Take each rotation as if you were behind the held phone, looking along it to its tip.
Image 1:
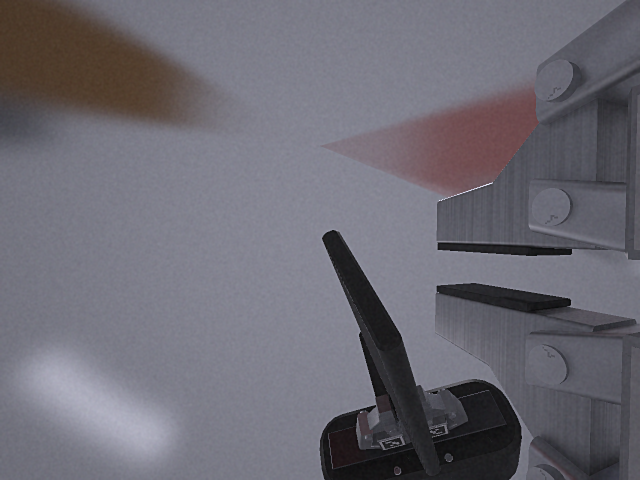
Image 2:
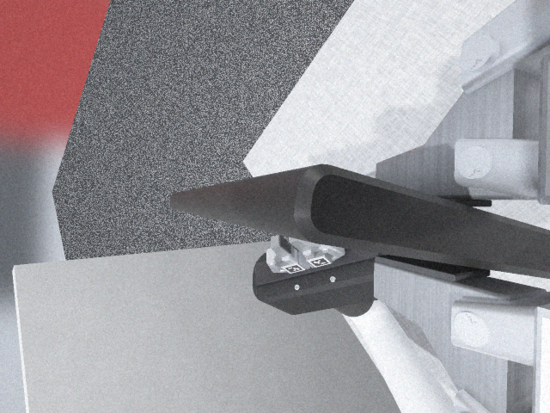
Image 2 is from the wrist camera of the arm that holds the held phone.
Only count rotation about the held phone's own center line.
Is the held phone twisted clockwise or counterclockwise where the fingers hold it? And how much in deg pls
Clockwise, 10.1°
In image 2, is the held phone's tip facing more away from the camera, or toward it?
Away
